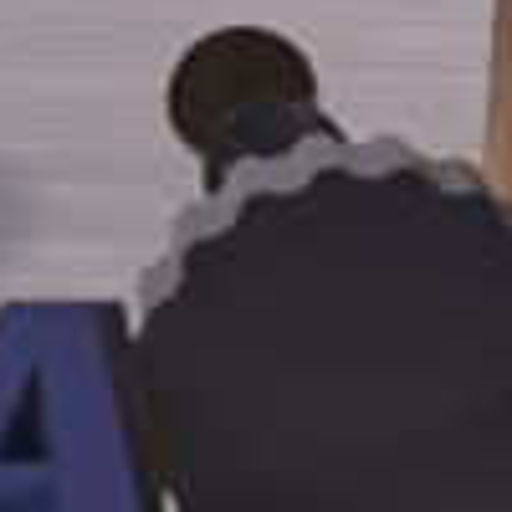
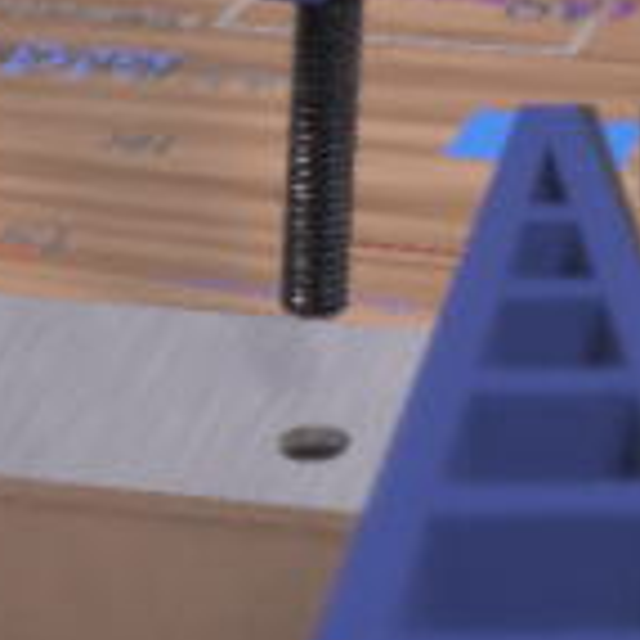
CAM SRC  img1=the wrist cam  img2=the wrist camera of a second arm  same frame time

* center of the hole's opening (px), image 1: (242, 100)
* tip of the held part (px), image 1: (276, 167)
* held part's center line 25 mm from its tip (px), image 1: (316, 267)
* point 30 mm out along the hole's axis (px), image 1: (294, 254)
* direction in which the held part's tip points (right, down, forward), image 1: [0.01, -0.10, 1.00]
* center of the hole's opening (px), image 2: (313, 443)
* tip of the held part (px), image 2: (313, 306)
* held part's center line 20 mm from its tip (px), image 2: (322, 139)
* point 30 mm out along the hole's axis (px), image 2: (302, 197)
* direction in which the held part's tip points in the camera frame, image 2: [-0.05, 0.97, 0.25]
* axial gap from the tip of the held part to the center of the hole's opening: 17.1 mm
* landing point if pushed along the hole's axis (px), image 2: (319, 445)
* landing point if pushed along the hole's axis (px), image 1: (248, 85)
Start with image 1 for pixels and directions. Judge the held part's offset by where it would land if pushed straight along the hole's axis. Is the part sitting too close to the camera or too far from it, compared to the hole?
Too close
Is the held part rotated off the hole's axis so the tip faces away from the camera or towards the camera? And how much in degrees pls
5° away
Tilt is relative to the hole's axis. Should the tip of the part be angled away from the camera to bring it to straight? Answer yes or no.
no
